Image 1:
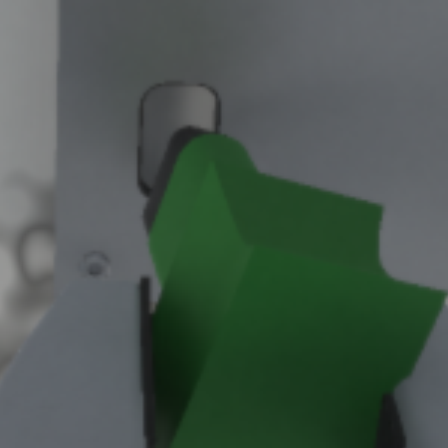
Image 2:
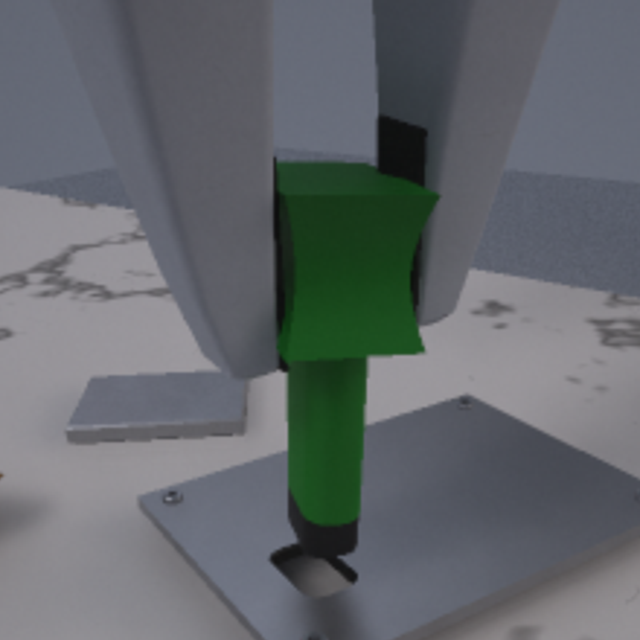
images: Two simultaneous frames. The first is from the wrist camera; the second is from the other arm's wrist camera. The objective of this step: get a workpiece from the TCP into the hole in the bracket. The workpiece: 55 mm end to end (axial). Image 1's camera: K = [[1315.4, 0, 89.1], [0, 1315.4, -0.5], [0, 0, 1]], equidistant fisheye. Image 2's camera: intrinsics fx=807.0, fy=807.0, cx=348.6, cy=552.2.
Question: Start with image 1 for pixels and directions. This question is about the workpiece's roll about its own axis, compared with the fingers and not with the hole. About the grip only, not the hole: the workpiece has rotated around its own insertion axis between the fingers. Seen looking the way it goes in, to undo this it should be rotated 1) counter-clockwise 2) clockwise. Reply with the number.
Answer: 1
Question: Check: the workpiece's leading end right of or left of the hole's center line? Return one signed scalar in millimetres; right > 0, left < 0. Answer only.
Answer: 0
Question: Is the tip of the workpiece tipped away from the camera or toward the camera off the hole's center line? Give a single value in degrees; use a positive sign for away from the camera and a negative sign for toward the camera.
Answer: -1.2
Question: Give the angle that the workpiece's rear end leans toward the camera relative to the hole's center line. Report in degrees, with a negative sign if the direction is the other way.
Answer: -1.2
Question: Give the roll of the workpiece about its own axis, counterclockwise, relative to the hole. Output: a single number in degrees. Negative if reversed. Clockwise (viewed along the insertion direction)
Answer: -17.0
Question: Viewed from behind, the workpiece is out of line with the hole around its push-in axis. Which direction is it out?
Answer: Clockwise
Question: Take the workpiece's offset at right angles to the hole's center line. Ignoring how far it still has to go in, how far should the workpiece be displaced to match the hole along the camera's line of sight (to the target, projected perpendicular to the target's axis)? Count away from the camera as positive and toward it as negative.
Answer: -2 mm
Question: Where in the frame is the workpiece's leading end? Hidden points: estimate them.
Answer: x=189, y=182
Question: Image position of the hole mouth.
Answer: x=178, y=143
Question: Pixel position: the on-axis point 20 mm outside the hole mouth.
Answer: x=194, y=204
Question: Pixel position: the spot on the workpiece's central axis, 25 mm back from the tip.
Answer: x=227, y=270
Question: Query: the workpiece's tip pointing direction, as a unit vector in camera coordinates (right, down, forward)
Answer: [-0.10, -0.26, 0.96]
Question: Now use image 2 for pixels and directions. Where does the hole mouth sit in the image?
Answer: x=312, y=567
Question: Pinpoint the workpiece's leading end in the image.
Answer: x=321, y=534
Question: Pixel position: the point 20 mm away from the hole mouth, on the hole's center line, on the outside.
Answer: x=307, y=465
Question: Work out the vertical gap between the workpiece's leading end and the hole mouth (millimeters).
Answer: 8
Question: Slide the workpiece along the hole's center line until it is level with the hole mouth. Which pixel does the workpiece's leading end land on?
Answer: x=323, y=572
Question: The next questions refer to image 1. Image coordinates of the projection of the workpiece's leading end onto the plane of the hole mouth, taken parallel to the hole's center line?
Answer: x=183, y=159
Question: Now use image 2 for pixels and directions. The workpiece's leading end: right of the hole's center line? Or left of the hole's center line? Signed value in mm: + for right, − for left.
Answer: 2
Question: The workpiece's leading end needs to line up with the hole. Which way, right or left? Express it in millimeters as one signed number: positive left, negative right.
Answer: 2
